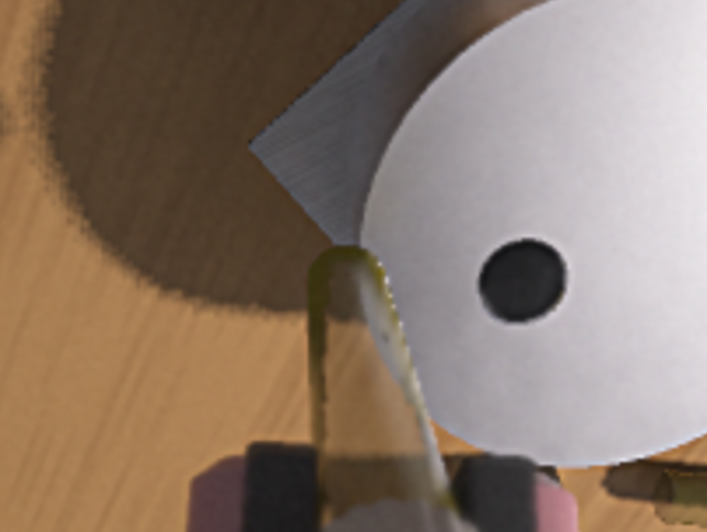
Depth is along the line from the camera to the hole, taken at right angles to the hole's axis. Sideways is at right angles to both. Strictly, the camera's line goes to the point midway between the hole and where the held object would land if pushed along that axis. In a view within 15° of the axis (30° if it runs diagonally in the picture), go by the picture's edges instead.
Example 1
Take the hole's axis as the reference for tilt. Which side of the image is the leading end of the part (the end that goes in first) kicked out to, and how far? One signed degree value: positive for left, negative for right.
2.2°
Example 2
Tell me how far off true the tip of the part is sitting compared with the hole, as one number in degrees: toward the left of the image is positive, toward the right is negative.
2.2°
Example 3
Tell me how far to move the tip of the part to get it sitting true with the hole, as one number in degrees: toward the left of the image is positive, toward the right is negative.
-2.2°
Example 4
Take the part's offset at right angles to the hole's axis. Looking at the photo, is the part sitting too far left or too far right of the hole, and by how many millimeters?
Too far left, 25.0 mm
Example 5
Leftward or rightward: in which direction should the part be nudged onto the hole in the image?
Rightward
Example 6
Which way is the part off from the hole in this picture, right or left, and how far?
Left, 25.0 mm
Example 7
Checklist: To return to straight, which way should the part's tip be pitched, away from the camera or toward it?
The tip should be pitched 5.3° toward the camera.
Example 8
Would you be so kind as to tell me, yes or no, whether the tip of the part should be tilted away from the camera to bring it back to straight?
No
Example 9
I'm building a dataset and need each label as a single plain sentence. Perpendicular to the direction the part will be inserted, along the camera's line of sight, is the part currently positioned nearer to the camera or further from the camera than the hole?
It is positioned nearer to the camera.
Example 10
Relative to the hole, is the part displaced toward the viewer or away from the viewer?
Toward the viewer
